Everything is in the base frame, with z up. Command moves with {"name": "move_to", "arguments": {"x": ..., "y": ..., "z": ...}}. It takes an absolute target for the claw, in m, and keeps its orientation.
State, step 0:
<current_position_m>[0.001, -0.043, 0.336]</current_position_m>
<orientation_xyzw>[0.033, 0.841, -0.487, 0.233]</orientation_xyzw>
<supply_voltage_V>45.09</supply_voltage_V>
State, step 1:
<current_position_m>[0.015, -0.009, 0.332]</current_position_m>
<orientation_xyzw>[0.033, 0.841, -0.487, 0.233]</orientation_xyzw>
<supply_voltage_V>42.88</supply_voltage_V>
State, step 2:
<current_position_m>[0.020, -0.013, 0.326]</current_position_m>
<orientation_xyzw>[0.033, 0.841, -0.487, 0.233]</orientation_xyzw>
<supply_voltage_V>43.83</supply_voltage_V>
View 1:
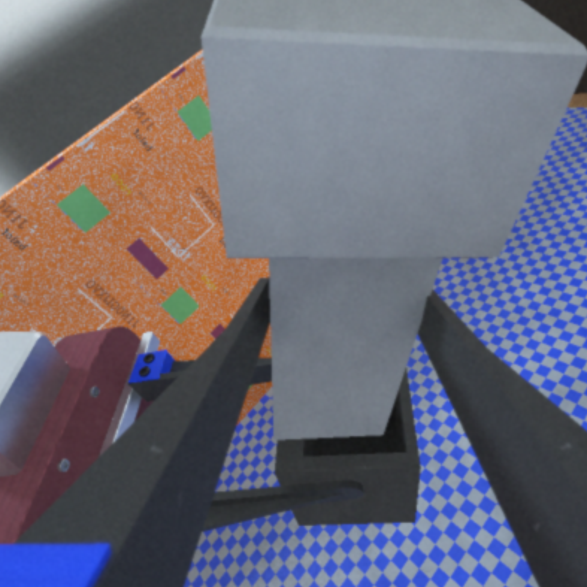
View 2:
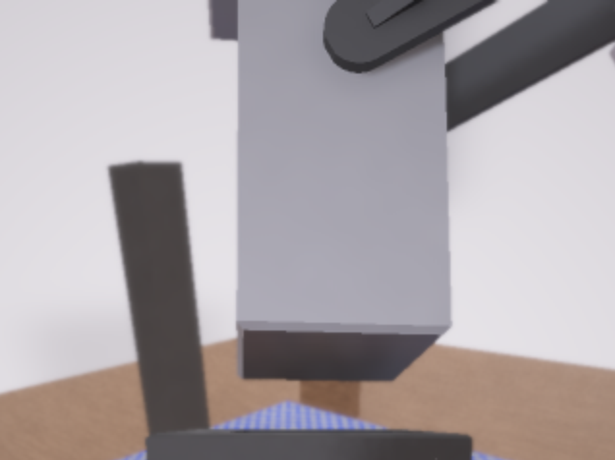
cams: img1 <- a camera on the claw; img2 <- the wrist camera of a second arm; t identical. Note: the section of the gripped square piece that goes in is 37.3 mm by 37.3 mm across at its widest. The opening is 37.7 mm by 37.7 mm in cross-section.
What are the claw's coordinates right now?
[0.020, -0.013, 0.326]

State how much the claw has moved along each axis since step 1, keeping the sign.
[0.005, -0.004, -0.006]

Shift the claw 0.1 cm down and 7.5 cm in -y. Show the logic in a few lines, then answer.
Now at [0.020, -0.013, 0.326]
Move by [0.000, -0.075, -0.001]
x: 0.020 + 0.000 = 0.020
y: -0.013 - 0.075 = -0.088
z: 0.326 - 0.001 = 0.325
Answer: {"name": "move_to", "arguments": {"x": 0.020, "y": -0.088, "z": 0.325}}
